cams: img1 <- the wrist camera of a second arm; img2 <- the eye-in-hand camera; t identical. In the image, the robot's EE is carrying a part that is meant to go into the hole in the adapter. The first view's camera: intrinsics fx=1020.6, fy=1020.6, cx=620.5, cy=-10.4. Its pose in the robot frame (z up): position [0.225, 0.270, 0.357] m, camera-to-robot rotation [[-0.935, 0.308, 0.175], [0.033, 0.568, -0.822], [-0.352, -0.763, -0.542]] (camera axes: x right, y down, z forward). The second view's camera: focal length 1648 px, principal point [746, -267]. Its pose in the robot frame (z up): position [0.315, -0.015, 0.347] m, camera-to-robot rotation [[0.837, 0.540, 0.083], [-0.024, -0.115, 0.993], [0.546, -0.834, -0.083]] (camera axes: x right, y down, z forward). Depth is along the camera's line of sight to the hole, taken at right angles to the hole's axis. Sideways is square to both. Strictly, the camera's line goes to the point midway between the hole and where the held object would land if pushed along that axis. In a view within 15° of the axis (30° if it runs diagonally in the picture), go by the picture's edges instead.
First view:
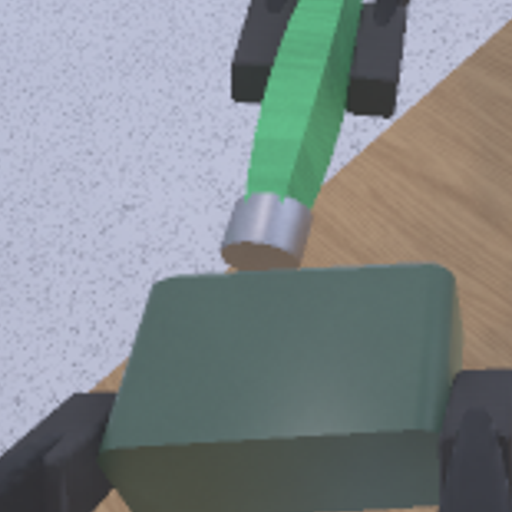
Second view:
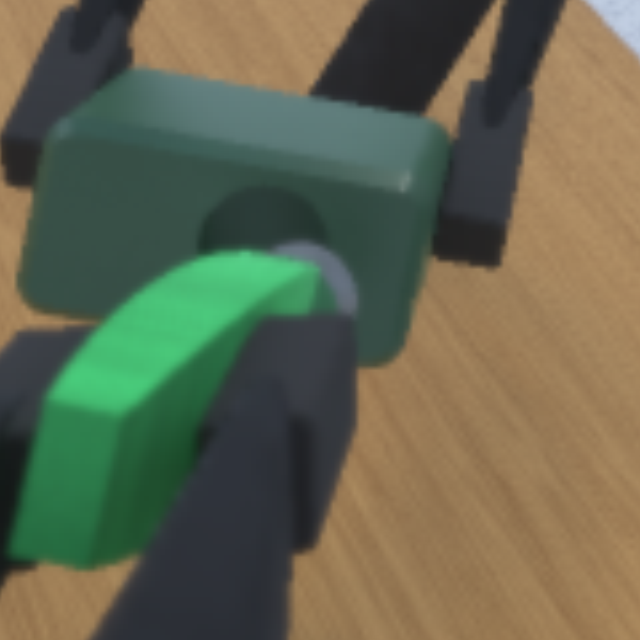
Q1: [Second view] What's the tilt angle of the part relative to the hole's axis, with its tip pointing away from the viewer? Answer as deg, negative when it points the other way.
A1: 6
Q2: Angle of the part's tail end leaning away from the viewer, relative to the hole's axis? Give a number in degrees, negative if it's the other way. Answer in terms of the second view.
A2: -6
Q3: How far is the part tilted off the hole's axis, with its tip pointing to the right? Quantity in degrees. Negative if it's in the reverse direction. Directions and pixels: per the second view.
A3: 8
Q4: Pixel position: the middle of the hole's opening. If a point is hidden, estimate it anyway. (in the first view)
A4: [285, 304]
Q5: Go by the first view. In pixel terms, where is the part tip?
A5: [259, 260]
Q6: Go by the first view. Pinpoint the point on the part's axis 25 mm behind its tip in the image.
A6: [298, 130]
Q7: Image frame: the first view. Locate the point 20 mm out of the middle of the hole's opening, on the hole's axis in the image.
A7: [306, 200]
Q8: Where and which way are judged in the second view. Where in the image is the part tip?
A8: [298, 302]
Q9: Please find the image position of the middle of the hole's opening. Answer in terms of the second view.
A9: [263, 249]
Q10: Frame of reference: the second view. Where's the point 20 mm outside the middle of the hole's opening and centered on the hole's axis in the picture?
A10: [222, 314]
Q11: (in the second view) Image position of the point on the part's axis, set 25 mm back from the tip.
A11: [227, 358]
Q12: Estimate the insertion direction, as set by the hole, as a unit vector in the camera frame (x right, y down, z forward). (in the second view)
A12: [-0.09, -0.02, 1.00]
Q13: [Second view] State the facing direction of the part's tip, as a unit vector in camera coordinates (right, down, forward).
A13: [0.00, 0.13, 0.99]
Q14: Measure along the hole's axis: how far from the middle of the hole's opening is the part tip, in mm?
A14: 9.6 mm
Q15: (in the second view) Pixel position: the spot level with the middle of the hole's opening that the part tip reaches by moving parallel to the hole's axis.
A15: [313, 272]
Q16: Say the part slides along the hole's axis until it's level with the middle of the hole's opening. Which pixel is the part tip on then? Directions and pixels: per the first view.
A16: [247, 312]
